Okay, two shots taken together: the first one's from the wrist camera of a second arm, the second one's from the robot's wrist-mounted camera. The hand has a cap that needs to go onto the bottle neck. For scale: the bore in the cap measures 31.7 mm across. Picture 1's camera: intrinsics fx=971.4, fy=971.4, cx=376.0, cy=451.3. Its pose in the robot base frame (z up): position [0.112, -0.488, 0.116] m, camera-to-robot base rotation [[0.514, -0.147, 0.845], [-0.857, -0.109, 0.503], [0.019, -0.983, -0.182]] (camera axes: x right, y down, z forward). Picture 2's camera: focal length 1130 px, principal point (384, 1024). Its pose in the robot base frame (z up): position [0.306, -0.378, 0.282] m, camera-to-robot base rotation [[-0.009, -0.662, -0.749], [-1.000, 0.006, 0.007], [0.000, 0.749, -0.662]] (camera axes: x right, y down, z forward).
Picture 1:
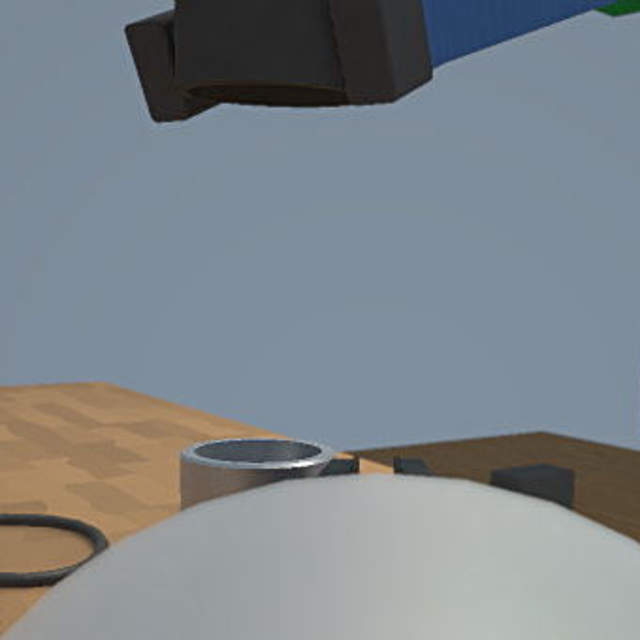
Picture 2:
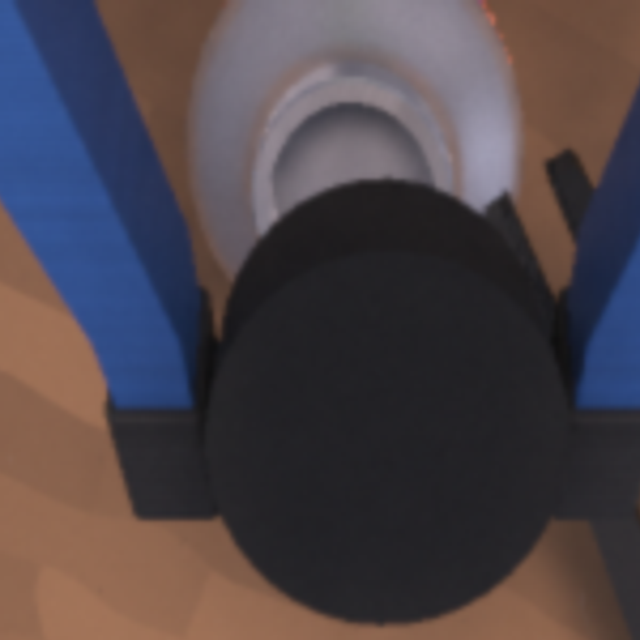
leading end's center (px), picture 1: (275, 96)
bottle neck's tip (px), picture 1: (258, 450)
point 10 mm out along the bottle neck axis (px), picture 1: (258, 399)
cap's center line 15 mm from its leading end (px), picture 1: (275, 6)
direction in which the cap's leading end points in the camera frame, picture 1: [-0.03, 0.97, 0.23]
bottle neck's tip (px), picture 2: (352, 208)
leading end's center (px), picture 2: (381, 373)
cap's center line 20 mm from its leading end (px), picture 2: (387, 455)
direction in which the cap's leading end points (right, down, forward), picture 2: [-0.03, -0.77, 0.63]
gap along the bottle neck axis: 65.5 mm
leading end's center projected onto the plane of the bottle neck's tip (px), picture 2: (382, 210)
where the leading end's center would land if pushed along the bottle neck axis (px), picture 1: (275, 453)

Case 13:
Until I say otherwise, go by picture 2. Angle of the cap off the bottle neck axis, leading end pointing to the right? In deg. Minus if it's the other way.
-1.9

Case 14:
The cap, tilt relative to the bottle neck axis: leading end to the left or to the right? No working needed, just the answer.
left

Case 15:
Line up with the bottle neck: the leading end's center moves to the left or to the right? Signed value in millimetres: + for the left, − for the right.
4.4

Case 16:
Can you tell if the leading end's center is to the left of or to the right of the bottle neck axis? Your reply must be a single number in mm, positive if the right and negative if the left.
4.4

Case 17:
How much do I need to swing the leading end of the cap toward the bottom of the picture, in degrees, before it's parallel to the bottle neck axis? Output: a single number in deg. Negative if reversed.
2.1

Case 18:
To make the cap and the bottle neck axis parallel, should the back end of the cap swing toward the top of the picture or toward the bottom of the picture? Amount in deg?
up, 2.1 deg
